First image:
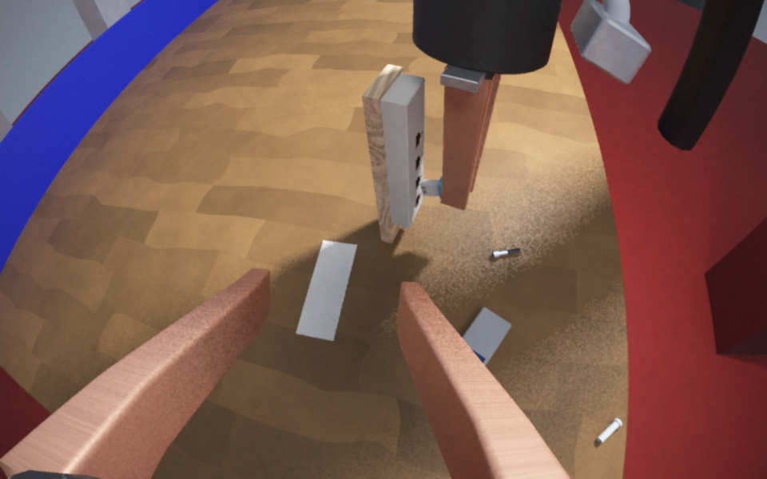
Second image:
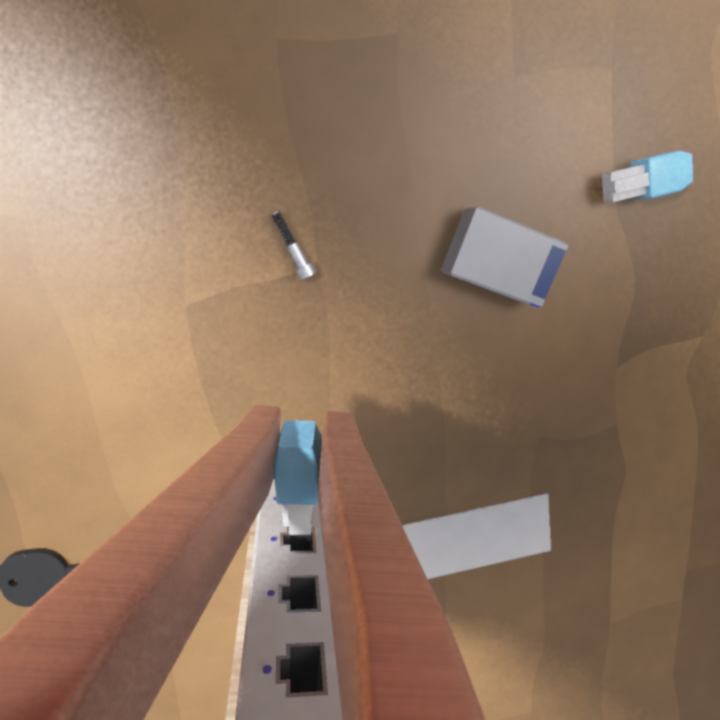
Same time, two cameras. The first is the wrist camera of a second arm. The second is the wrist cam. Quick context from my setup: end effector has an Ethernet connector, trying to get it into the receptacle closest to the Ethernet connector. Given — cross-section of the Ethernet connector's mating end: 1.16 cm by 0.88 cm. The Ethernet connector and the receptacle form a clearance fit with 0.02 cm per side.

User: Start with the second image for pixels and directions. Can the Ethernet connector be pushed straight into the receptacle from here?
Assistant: Not yet. Swing the Ethernet connector's tail end 4.9° right and 16.3° farther from the camera, pivoting on its tip. Roll it 6.9° counterclockwise, as seen from its tail end. Shift the Ethernet connector 3.7 mm closer to the camera. Then guide it straight in.
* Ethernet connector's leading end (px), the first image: (422, 187)
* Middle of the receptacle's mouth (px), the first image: (417, 183)
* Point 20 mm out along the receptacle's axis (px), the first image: (441, 190)
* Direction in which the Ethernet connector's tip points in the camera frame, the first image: [-0.89, -0.08, 0.44]
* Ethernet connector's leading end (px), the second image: (302, 520)
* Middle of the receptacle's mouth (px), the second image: (301, 539)
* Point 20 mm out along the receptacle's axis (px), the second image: (305, 481)
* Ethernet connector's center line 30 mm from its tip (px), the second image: (298, 447)
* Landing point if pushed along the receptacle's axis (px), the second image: (301, 532)
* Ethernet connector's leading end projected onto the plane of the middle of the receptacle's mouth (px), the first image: (417, 186)
